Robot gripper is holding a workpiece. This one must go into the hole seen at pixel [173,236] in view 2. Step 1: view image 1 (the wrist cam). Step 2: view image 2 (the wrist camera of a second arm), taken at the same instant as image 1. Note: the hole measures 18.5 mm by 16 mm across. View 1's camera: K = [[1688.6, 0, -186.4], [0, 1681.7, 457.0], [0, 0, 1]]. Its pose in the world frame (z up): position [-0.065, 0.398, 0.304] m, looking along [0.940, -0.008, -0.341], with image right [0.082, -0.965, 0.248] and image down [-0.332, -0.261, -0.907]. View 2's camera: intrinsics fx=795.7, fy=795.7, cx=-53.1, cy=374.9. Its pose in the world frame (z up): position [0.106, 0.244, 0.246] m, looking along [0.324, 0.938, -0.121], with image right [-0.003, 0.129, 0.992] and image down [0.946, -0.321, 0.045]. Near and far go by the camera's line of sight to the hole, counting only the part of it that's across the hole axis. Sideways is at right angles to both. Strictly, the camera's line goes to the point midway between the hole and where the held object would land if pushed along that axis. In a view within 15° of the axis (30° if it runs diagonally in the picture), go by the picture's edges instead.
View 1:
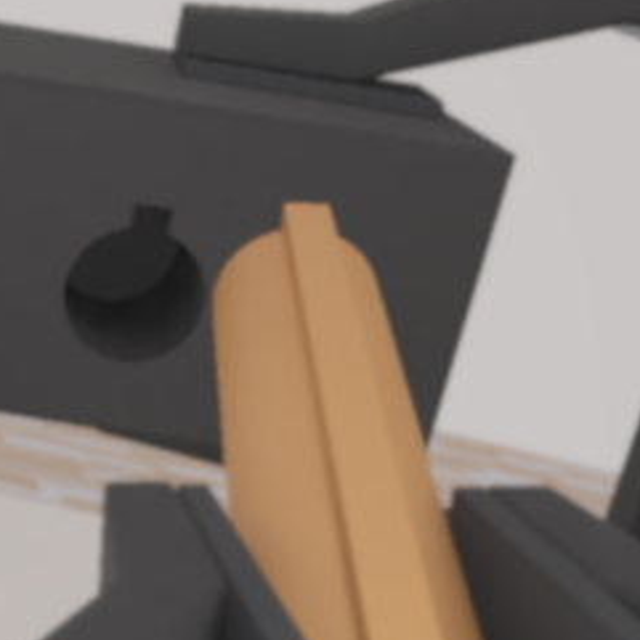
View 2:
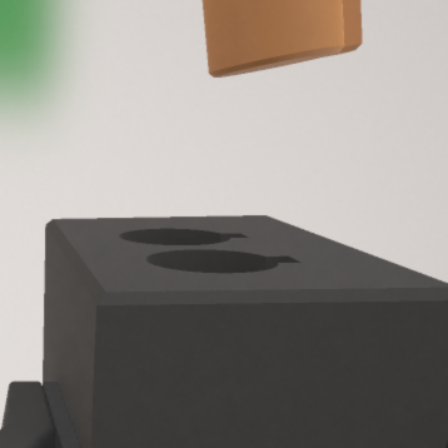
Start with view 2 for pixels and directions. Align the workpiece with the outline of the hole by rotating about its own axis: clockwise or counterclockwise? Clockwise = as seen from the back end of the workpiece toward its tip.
clockwise
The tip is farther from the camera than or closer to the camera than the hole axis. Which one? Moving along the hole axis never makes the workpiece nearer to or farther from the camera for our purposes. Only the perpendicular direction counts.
closer
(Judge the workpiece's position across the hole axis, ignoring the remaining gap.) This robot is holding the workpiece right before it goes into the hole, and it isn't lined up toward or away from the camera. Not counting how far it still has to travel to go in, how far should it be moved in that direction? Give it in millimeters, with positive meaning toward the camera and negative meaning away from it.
-9 mm
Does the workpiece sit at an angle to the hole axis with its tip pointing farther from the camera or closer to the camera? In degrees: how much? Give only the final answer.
closer, 1 deg
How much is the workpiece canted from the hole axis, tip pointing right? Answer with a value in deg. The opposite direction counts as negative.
+10
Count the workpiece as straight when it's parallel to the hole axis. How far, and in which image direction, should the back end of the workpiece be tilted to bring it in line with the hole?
10° to the right
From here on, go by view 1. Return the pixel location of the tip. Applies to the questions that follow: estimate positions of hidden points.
(294, 300)
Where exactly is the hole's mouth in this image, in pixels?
(134, 295)
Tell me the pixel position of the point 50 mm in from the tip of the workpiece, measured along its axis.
(343, 572)
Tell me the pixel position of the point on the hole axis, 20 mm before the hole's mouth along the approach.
(151, 347)
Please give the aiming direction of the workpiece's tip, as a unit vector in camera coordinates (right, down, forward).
[0.17, -0.48, 0.86]
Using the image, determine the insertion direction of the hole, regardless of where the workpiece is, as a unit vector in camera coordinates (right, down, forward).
[0.09, -0.35, 0.93]
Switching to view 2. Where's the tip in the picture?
(274, 65)
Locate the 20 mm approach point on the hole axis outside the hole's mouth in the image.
(183, 94)
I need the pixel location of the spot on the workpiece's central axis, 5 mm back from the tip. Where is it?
(271, 22)
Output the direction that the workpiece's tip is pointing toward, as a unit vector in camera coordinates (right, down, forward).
[0.18, 0.95, 0.25]
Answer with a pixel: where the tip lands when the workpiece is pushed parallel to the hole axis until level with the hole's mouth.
(255, 249)
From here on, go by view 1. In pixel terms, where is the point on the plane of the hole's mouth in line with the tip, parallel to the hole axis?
(257, 245)
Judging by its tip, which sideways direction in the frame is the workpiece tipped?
Right
